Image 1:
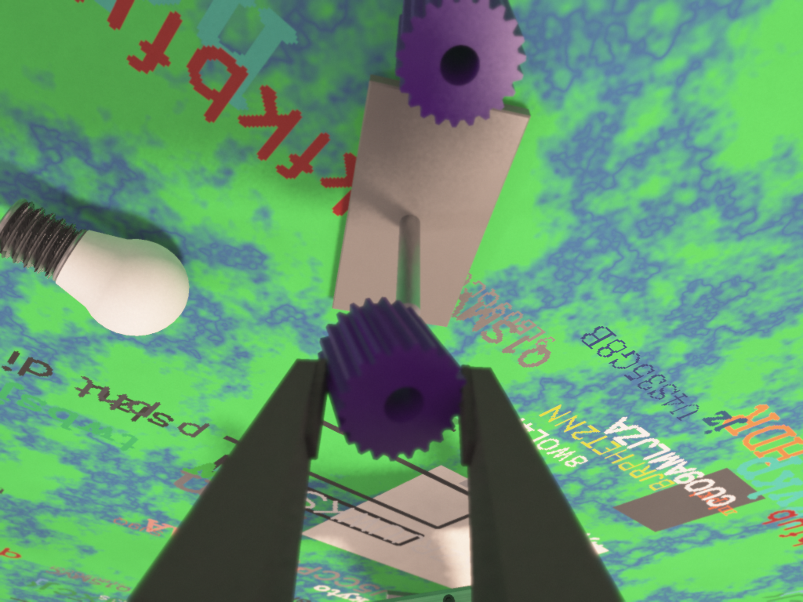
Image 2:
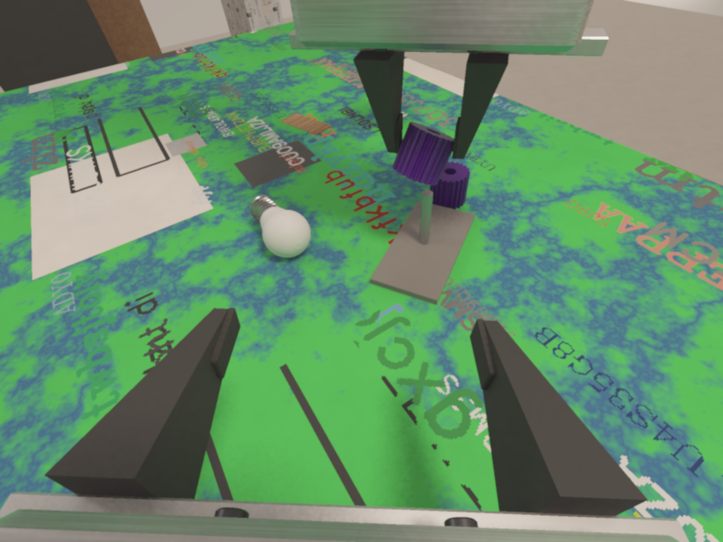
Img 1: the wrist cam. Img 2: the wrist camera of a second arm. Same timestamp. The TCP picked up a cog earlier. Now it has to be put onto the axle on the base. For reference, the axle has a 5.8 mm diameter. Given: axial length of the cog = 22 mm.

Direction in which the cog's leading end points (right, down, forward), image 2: [-0.33, 0.81, 0.49]
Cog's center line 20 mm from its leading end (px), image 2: (431, 136)

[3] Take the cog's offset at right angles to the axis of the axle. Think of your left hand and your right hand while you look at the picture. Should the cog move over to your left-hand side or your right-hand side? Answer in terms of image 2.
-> It should move over to the right-hand side.
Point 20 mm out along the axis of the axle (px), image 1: (406, 381)
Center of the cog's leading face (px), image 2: (414, 174)
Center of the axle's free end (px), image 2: (427, 193)
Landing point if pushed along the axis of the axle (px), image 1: (377, 313)
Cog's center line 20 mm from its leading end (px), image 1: (400, 398)

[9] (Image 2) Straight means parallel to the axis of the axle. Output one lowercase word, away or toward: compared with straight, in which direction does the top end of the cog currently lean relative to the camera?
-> away

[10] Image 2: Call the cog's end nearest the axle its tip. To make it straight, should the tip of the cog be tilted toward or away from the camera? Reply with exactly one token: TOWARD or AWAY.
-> AWAY

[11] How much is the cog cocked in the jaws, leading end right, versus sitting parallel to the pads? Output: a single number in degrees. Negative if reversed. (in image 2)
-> -17

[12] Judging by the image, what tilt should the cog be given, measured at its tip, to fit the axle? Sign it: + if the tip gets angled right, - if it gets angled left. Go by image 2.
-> 20°

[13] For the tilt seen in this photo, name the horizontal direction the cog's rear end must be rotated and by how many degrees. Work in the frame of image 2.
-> Left, 20°
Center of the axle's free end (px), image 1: (407, 312)
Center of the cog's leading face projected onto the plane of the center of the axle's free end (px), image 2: (414, 192)
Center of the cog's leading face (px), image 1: (374, 349)
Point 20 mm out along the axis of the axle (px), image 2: (430, 159)

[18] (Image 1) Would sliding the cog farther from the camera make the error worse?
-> Yes

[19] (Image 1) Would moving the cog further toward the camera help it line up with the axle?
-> Yes

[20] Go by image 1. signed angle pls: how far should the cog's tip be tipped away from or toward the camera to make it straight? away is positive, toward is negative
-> -23°

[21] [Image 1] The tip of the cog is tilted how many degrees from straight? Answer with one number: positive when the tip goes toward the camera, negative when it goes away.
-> -23°

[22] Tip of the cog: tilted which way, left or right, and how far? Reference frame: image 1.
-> 17° to the left
